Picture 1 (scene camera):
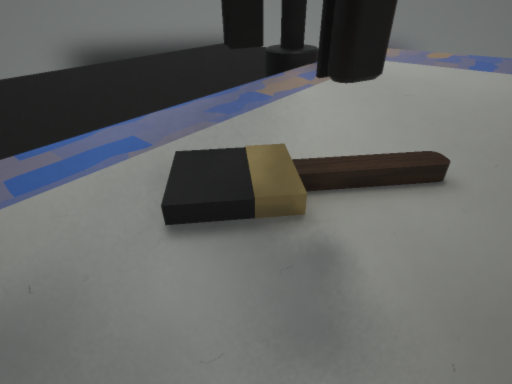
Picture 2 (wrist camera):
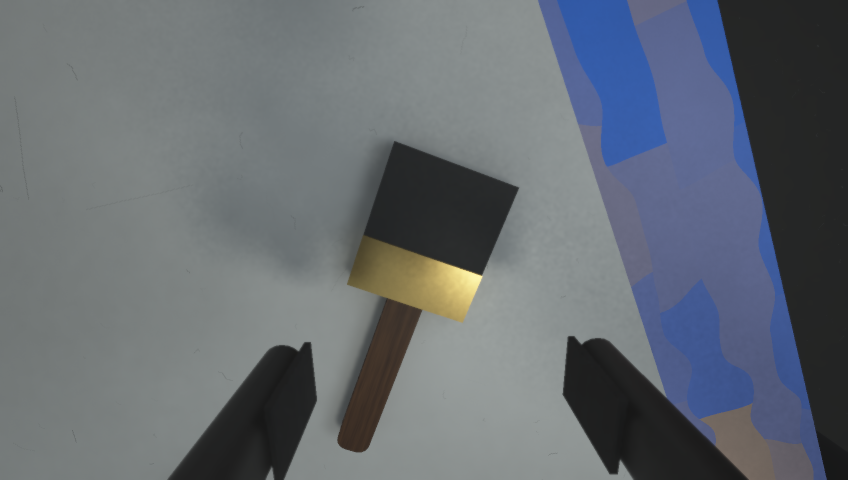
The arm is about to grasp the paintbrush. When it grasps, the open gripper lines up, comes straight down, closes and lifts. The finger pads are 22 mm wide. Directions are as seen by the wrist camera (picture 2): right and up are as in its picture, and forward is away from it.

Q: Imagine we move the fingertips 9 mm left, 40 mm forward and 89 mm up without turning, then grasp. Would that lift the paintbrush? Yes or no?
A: No
